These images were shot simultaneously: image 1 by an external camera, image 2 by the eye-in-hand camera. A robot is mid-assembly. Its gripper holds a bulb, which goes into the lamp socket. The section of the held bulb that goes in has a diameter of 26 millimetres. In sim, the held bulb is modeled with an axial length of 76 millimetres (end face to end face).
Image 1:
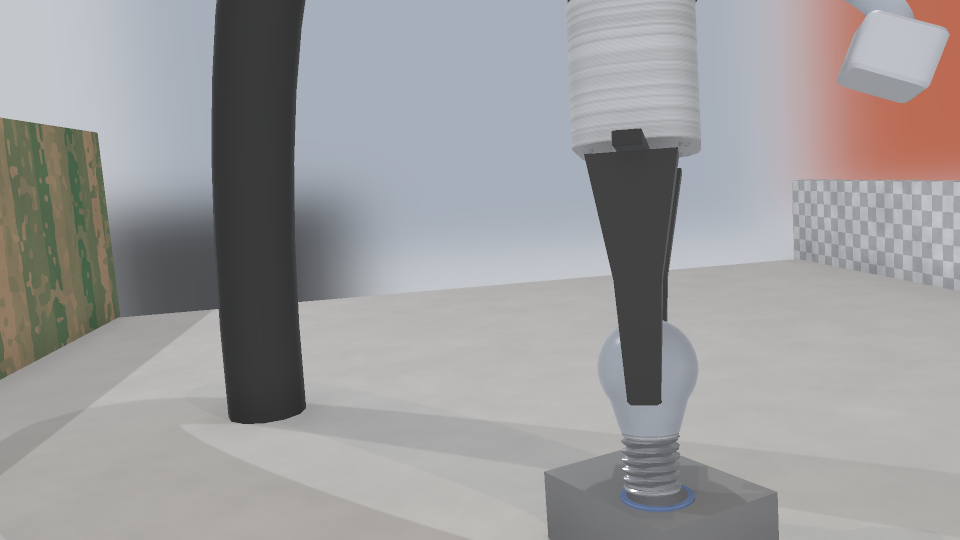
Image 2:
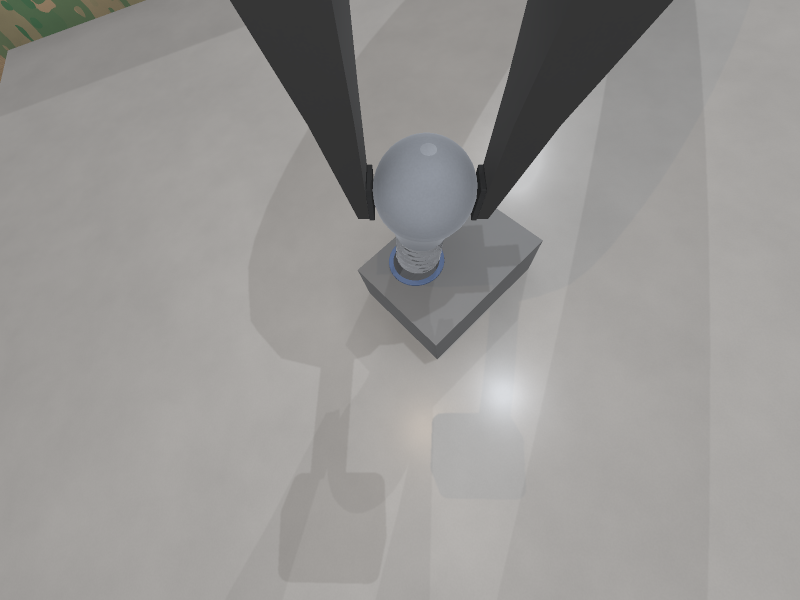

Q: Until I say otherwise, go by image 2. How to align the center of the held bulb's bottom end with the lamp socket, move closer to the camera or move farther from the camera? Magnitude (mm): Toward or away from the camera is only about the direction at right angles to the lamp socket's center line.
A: Closer, 1.9 mm
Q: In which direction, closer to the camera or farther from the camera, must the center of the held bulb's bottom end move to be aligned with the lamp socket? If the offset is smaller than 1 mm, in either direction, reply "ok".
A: Closer
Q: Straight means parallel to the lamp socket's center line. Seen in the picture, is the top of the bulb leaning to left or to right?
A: right
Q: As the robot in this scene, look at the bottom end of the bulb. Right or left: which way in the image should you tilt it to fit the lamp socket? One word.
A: right
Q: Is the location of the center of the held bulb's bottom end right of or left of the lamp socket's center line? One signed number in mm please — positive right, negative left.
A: 1.4
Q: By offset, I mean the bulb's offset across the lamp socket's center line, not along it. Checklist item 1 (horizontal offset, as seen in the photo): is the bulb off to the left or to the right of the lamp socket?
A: Right
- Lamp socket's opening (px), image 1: [657, 493]
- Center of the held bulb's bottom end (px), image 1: [652, 489]
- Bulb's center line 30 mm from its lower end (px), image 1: [649, 421]
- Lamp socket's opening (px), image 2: [416, 259]
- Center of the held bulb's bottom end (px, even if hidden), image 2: [417, 255]
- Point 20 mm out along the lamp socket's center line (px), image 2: [413, 241]
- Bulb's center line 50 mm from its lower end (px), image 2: [423, 197]
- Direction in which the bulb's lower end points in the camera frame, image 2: [0.00, 0.38, 0.92]
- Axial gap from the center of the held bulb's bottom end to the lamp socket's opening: 1.6 mm
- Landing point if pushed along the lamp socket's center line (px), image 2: [418, 256]
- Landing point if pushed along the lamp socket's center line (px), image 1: [652, 492]
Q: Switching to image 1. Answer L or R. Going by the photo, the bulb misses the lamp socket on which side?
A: L
